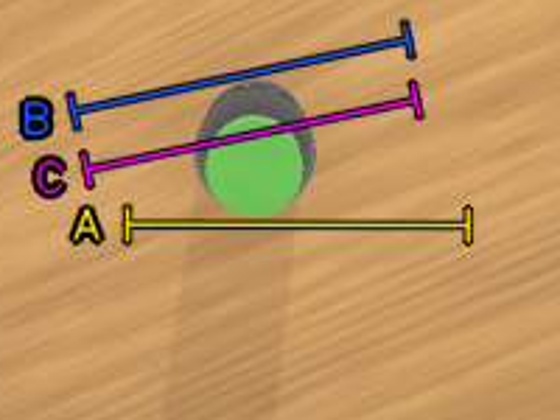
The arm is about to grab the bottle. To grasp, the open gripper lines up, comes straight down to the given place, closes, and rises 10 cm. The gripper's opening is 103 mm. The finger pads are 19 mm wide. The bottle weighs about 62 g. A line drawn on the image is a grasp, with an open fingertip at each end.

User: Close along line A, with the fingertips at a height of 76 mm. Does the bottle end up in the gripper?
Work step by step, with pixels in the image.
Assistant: Open fingertips: (127, 224) and (468, 225)
Way in: clear.
The fingers overlap it by 11 mm from their tips.
They meet a corner or a slope.
That's too steep for friction to hold.
Answer: No.
